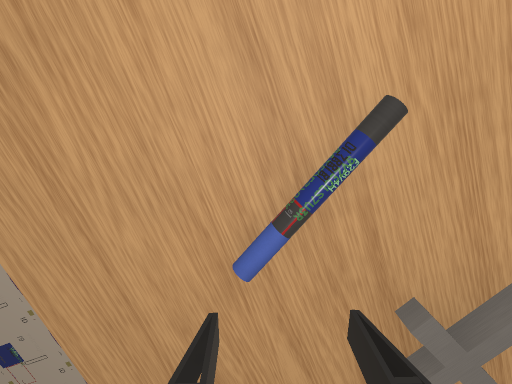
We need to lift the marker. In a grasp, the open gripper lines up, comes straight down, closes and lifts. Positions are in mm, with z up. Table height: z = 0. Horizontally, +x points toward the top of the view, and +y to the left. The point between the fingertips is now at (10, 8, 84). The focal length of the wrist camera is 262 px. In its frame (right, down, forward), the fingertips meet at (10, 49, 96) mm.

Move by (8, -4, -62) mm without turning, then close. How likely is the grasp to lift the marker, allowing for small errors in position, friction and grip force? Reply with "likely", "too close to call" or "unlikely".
unlikely

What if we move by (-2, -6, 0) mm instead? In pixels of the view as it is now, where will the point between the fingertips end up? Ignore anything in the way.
(300, 329)

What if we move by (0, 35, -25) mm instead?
(201, 285)

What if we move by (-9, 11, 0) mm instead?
(254, 345)

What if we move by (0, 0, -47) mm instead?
(272, 260)
